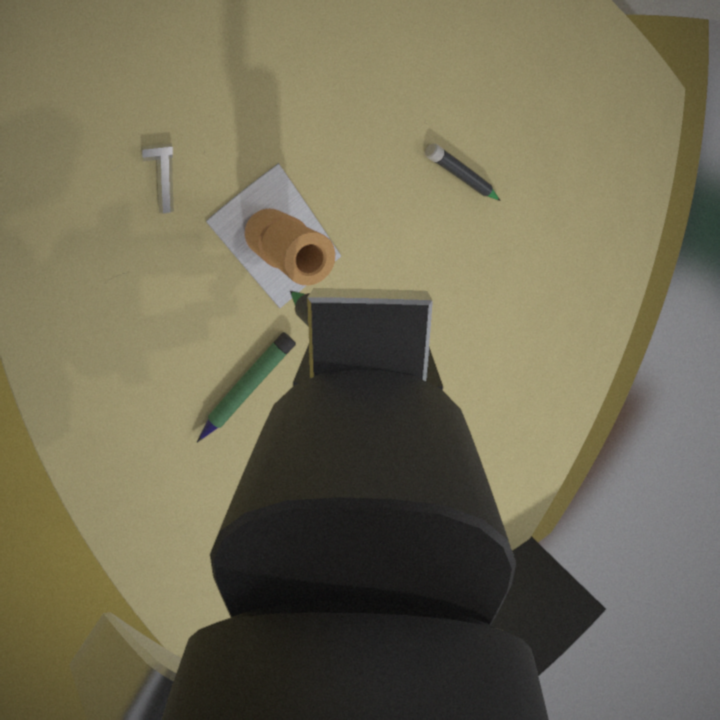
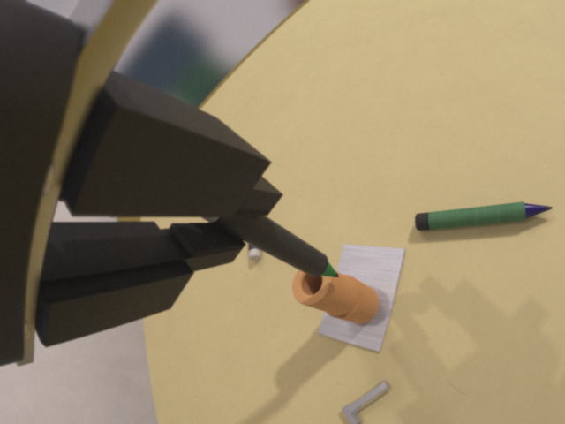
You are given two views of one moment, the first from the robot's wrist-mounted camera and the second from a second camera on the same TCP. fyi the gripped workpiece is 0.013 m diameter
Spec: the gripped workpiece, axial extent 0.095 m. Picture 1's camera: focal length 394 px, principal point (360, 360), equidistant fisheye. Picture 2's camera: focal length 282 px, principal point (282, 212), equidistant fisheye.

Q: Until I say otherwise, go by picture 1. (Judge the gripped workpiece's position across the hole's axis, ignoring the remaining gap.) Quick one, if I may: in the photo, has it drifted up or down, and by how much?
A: Down, 14.7 mm
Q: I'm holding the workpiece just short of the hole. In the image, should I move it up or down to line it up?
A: up
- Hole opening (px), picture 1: (310, 259)
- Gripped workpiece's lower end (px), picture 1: (290, 291)
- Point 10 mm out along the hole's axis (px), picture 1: (318, 264)
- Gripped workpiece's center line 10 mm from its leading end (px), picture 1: (298, 298)
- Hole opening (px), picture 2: (310, 282)
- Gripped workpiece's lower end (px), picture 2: (338, 276)
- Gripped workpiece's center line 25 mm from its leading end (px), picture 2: (313, 262)
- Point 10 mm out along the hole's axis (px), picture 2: (300, 278)
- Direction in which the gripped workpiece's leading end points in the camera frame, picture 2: [0.63, 0.45, 0.63]
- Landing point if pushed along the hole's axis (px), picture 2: (338, 276)
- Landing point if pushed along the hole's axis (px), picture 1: (290, 291)
